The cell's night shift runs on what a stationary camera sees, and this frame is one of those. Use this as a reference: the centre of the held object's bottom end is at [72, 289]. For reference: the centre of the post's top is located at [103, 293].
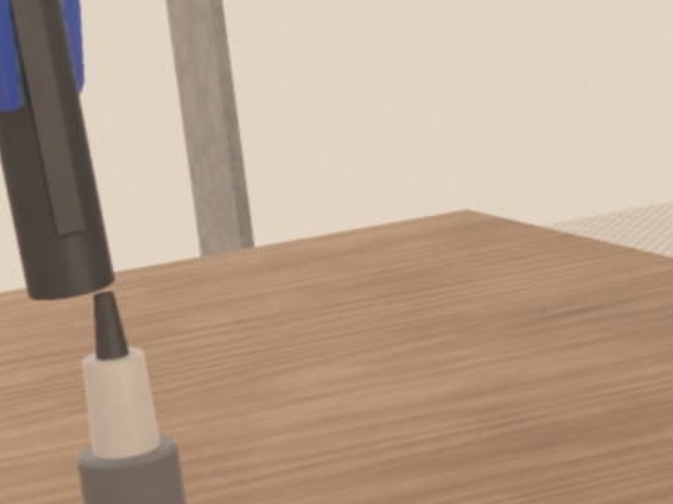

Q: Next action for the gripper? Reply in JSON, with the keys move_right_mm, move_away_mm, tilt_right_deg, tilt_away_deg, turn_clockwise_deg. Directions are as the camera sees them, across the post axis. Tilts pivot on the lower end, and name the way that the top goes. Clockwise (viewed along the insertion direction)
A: {"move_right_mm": 4.4, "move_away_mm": -5.0, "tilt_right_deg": 3, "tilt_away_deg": 0, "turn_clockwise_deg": 0}
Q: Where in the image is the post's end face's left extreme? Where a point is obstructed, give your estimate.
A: [93, 295]
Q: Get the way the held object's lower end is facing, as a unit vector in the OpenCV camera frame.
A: [0.18, 0.97, 0.18]
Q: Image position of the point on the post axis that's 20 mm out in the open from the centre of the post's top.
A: [82, 156]
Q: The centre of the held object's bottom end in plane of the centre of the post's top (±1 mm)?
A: Yes
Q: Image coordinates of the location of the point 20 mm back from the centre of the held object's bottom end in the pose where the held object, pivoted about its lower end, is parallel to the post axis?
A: [51, 155]
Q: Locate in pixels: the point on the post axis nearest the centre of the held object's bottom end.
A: [103, 290]
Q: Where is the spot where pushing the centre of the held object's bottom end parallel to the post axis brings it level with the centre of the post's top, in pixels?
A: [72, 292]
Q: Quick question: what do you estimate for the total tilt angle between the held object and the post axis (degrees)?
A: 2.6
